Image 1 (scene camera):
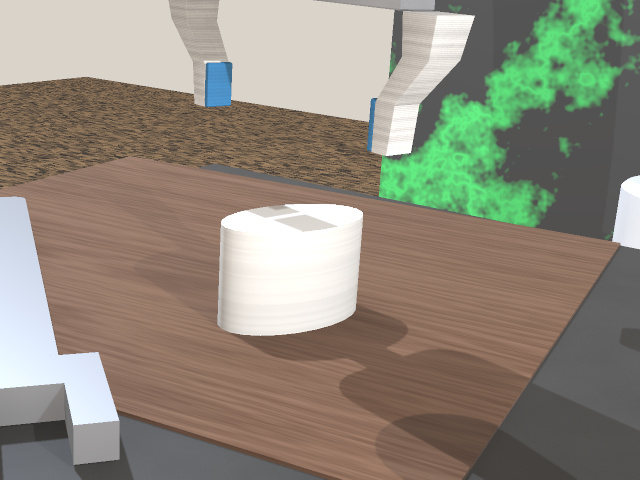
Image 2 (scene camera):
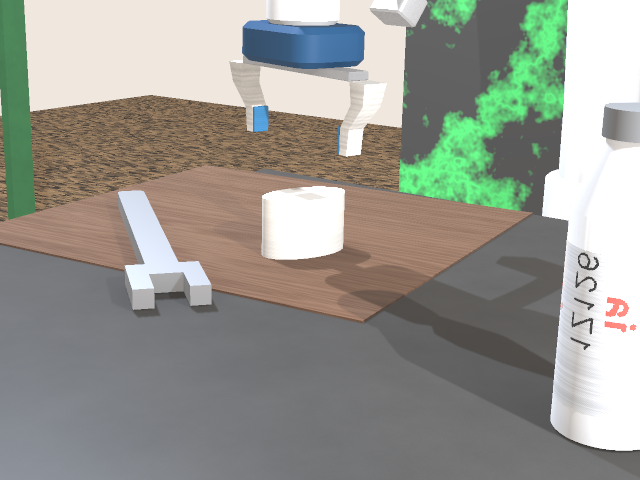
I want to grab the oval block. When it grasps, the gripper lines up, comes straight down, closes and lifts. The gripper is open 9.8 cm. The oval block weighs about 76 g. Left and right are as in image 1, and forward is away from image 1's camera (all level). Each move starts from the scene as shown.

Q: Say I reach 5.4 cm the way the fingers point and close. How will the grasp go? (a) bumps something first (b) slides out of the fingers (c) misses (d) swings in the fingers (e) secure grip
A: e

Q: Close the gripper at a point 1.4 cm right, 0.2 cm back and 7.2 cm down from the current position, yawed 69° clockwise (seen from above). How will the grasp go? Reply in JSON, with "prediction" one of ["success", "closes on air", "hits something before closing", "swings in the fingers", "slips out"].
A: {"prediction": "slips out"}

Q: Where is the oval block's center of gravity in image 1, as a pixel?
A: [291, 266]

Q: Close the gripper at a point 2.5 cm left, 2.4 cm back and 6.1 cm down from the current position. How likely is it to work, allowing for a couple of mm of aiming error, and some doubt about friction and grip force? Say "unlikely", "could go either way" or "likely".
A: unlikely

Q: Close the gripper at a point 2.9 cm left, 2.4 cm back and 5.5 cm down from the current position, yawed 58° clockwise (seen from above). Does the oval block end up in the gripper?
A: No

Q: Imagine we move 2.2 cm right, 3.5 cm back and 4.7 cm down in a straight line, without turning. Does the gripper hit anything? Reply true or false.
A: true

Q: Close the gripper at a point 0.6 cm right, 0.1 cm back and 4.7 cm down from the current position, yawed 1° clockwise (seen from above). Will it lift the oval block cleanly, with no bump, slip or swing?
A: Yes.

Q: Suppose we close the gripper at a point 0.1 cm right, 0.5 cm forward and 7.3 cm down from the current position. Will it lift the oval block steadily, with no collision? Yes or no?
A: Yes

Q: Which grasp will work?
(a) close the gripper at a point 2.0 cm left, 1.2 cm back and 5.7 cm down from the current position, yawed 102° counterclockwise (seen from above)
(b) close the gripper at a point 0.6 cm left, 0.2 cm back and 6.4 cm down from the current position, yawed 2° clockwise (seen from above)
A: (b)

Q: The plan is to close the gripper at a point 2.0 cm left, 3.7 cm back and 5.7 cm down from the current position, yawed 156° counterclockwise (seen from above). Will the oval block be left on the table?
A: Yes.
